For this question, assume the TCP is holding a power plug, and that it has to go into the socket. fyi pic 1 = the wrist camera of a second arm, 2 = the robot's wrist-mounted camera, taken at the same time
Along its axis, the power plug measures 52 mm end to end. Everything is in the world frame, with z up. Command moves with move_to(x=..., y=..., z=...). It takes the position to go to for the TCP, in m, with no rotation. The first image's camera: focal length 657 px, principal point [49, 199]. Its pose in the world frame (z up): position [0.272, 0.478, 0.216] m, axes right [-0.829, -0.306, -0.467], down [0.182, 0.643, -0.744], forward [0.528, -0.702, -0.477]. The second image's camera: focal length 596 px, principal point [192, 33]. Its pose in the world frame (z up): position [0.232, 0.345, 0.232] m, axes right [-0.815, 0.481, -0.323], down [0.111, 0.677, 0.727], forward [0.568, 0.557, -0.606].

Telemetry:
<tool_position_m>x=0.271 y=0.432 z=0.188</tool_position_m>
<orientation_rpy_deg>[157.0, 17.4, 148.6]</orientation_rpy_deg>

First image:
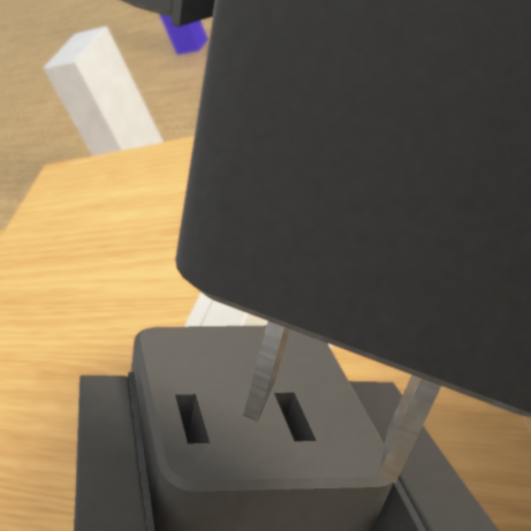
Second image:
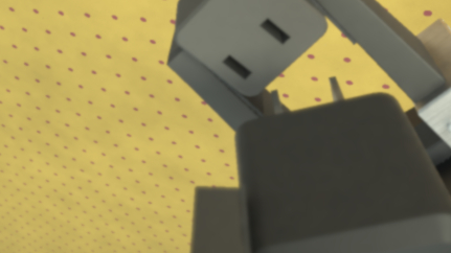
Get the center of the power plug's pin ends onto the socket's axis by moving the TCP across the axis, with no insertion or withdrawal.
move_to(x=0.278, y=0.423, z=0.189)

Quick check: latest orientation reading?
[157.0, 17.4, 148.6]
